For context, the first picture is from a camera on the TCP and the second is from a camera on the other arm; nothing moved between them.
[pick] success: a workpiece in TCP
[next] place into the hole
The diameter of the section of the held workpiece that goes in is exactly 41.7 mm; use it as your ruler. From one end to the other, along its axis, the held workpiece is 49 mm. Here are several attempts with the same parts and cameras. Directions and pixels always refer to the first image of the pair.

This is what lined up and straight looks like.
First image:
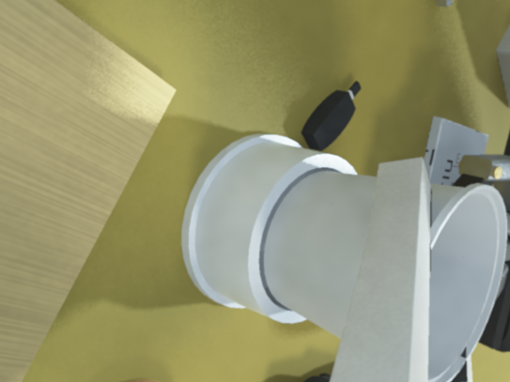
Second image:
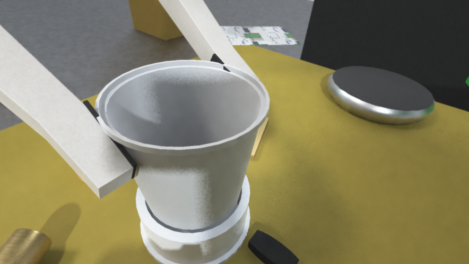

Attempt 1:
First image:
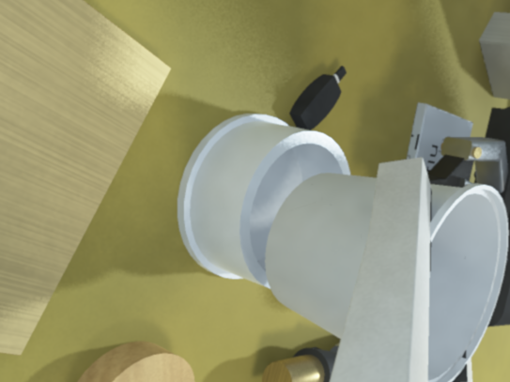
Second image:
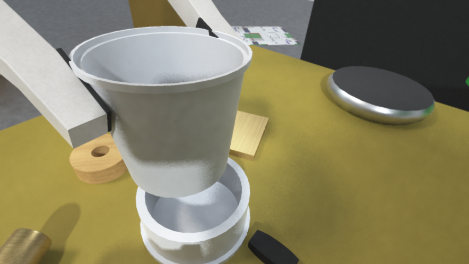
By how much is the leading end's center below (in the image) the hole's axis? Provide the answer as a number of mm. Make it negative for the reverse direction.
7
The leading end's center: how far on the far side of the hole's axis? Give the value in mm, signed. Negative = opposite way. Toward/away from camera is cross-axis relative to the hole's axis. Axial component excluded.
-4
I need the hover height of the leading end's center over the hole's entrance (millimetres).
13

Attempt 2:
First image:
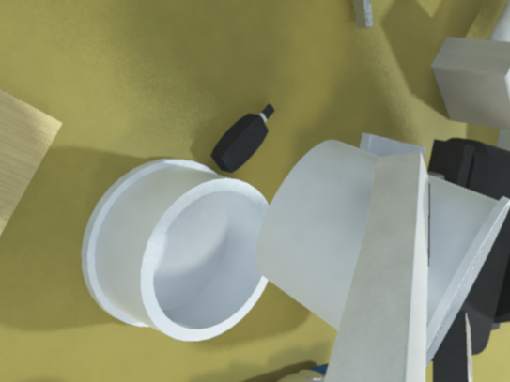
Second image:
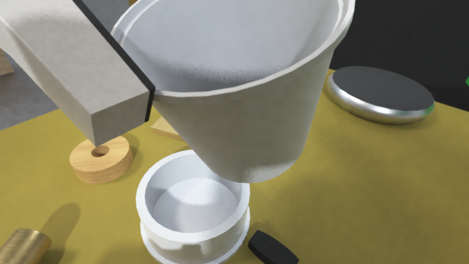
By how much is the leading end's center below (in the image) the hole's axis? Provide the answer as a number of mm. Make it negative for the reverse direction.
-22
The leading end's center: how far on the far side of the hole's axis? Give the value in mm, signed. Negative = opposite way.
-8
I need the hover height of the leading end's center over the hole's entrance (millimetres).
31

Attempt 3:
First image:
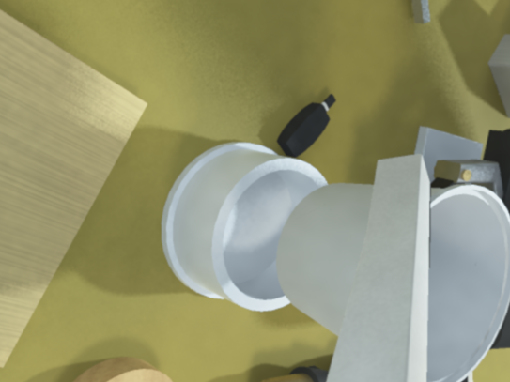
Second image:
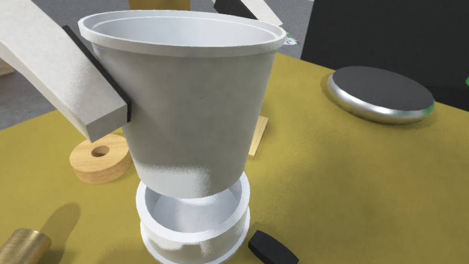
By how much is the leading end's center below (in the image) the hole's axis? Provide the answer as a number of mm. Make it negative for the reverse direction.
-1
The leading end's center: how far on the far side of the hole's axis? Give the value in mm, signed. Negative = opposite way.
2
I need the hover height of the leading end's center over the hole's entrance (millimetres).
22

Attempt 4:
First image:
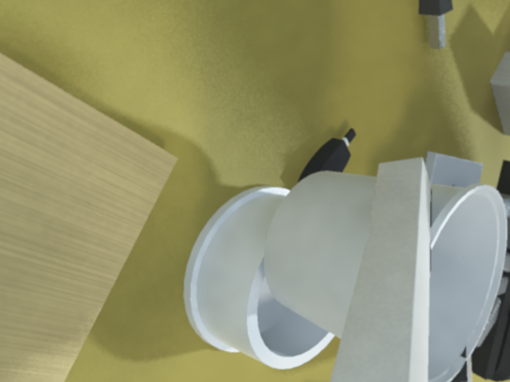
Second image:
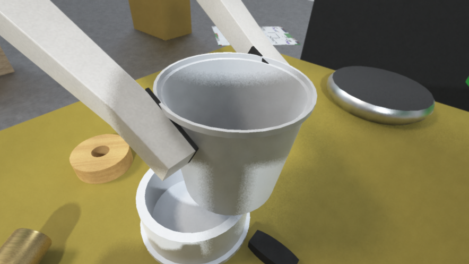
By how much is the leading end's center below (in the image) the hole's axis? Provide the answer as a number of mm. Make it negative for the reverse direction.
-14
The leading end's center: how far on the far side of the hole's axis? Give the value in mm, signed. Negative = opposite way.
-9
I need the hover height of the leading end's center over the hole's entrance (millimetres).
3
